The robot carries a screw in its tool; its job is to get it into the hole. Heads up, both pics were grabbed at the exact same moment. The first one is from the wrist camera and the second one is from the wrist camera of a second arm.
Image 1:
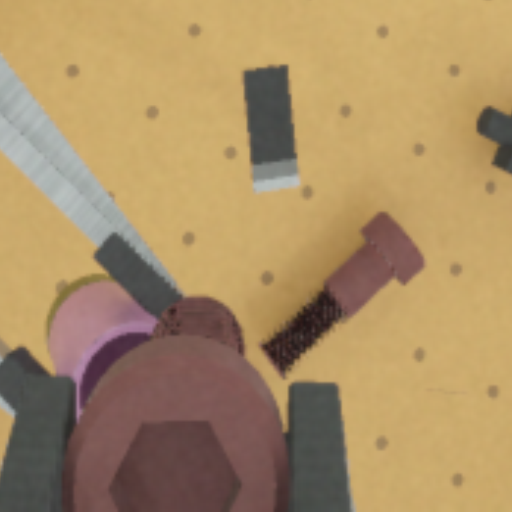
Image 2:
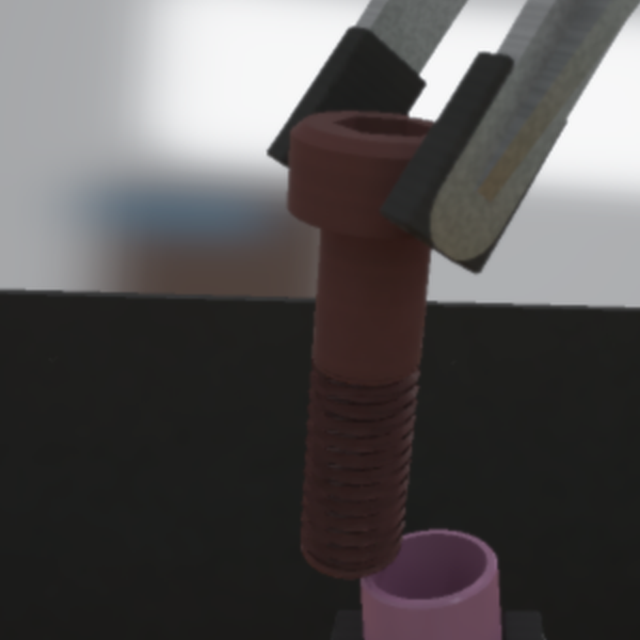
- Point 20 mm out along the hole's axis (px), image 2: [421, 431]
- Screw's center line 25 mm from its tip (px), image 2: [363, 397]
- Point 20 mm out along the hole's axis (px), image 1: [154, 427]
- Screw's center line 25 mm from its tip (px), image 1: [191, 384]
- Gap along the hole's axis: 2 mm
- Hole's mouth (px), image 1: [131, 390]
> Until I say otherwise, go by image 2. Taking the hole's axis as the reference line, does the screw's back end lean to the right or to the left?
Right
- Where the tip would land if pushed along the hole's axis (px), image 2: [352, 555]
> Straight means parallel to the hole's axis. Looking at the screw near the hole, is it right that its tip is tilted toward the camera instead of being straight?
No
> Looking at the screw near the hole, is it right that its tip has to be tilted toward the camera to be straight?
Yes
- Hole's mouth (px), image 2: [429, 564]
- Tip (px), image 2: [351, 542]
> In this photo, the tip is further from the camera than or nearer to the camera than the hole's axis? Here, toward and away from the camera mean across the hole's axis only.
Further
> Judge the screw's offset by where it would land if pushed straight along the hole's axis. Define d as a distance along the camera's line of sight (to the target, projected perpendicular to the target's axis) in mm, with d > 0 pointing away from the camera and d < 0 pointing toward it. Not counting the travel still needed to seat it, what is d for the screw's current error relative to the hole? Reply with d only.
5
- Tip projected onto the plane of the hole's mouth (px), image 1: [195, 341]
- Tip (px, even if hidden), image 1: [197, 344]
